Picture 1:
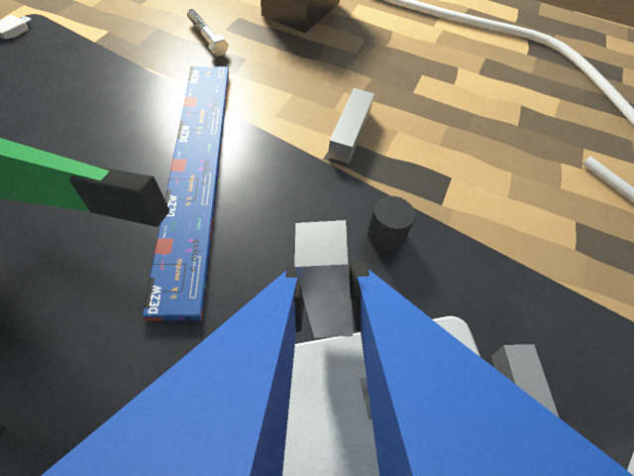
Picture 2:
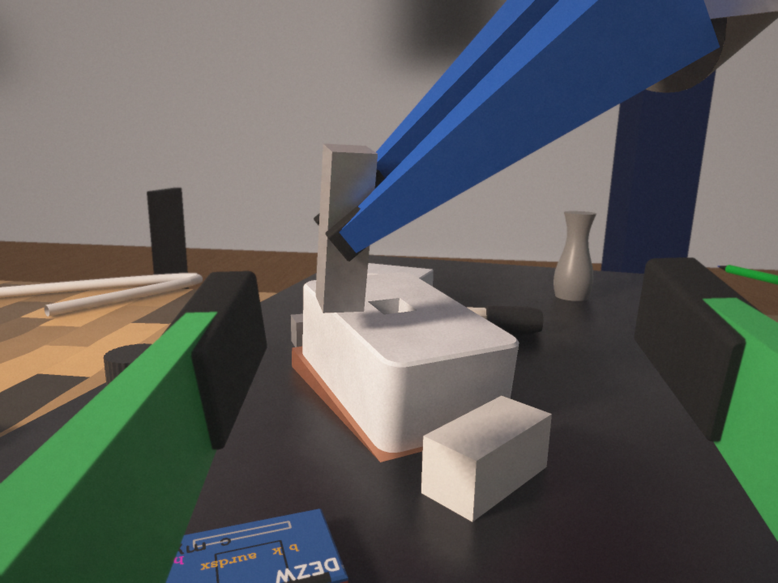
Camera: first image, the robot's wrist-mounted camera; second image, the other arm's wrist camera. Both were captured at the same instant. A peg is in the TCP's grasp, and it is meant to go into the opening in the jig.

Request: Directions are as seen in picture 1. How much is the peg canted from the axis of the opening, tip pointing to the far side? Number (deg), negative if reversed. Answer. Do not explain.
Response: 1

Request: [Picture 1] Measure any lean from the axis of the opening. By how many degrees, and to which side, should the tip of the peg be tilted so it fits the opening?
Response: 4° to the left

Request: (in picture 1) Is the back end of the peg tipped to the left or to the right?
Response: left

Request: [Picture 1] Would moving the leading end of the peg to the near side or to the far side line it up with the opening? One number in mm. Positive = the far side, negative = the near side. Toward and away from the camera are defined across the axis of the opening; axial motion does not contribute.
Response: -21.8

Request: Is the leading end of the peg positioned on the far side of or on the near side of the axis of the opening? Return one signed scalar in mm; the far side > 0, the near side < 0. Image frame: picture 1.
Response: 21.8

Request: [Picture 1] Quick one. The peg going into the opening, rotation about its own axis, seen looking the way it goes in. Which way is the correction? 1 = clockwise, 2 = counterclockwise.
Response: 2

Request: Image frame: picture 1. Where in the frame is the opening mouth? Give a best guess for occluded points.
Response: [383, 394]

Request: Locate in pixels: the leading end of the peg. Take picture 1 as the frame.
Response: [333, 318]

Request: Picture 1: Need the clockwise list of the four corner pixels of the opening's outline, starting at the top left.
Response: [359, 378], [398, 371], [409, 411], [368, 419]

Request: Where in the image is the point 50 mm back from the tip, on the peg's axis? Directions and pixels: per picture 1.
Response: [321, 249]

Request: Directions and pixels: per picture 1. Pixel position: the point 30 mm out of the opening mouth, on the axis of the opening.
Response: [393, 369]

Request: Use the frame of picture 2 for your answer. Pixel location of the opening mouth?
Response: [392, 305]

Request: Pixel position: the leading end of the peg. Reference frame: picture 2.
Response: [339, 303]

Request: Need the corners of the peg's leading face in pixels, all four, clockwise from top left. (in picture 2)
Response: [315, 295], [354, 294], [364, 311], [323, 313]

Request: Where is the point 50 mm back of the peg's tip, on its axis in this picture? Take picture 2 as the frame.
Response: [349, 160]

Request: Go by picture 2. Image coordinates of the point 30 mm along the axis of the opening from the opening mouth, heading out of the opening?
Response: [397, 232]

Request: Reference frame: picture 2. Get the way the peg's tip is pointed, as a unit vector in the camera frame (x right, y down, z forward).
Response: [-0.10, 0.92, 0.39]

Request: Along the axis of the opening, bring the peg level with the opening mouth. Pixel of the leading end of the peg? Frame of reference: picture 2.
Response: [338, 327]

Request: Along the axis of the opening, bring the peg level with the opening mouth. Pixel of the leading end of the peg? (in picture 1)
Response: [333, 328]

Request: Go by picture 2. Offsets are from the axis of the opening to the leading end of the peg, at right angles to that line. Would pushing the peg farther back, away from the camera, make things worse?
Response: No

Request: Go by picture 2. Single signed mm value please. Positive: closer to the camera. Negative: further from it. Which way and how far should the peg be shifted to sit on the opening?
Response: -24.2

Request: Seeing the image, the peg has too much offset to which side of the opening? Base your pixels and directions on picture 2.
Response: The left

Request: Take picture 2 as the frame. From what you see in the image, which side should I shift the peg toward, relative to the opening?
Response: The right
